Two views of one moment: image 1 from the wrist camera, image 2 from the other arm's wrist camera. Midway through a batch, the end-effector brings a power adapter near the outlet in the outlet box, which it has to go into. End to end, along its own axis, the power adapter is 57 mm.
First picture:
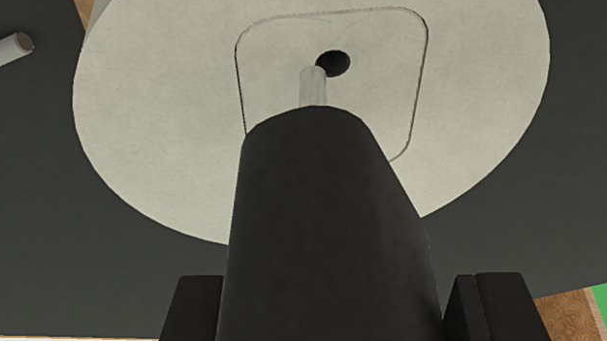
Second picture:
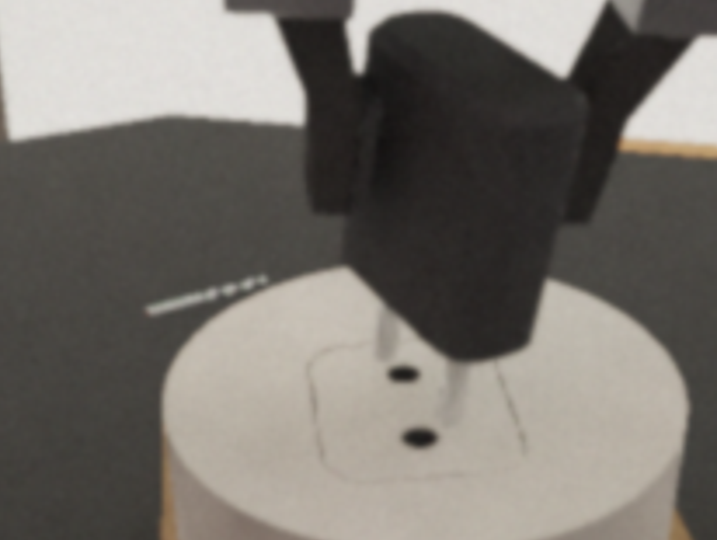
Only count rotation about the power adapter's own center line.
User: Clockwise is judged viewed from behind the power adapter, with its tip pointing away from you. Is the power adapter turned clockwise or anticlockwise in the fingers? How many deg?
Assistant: 25° anticlockwise
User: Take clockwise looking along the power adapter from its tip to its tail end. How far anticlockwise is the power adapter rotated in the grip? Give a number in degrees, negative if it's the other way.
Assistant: -25
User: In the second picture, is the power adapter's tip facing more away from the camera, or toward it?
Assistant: away
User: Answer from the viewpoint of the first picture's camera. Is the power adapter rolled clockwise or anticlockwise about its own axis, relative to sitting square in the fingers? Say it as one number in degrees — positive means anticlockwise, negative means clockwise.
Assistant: 25
